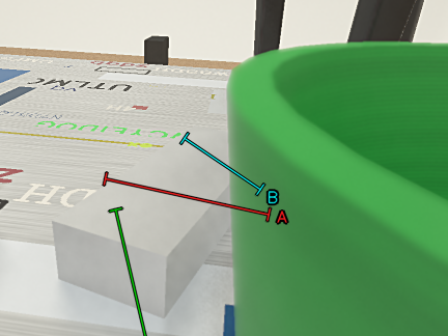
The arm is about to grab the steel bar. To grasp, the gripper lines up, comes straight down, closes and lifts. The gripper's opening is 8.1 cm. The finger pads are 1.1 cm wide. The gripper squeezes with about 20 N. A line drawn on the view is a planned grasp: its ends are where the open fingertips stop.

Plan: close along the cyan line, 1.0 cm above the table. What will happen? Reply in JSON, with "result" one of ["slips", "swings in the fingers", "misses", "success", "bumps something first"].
{"result": "slips"}
